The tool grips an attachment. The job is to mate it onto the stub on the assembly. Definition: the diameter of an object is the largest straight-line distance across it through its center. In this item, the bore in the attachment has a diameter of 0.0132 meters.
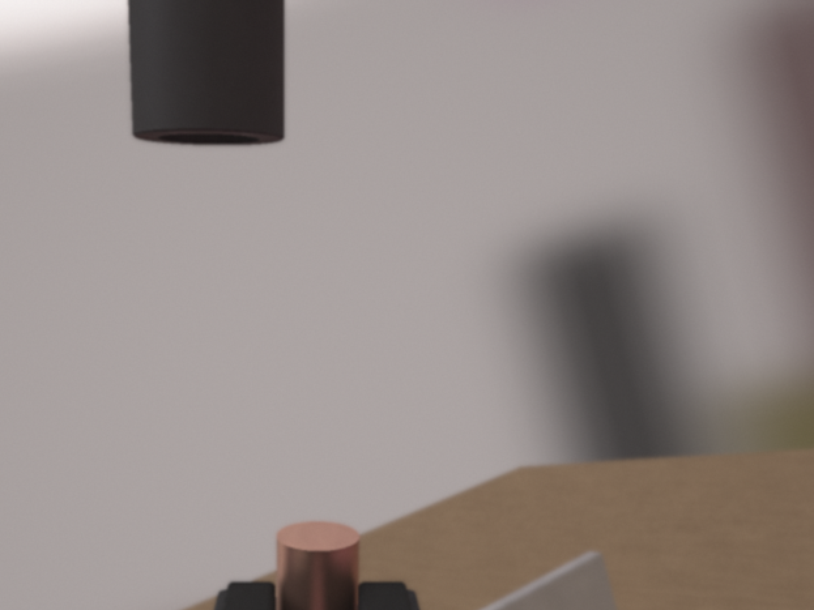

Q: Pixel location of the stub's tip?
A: (317, 535)
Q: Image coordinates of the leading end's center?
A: (209, 139)
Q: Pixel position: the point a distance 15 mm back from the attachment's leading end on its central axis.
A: (207, 14)
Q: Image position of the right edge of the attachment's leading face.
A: (284, 140)
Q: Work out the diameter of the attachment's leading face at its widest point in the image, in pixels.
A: 152 px
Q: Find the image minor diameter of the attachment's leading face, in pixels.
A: 15 px
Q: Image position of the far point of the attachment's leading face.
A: (213, 146)
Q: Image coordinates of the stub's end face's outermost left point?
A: (276, 535)
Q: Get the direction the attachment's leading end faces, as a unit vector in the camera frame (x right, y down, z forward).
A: [-0.01, 0.98, 0.20]
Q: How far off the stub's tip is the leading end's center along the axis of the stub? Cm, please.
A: 5.62 cm
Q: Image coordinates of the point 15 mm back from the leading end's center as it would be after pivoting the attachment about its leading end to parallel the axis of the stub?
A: (207, 14)
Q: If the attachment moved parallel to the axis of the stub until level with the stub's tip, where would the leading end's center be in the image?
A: (216, 552)
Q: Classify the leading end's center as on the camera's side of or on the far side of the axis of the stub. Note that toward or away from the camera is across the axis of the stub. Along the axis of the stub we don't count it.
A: camera's side
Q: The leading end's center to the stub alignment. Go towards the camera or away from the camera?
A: away
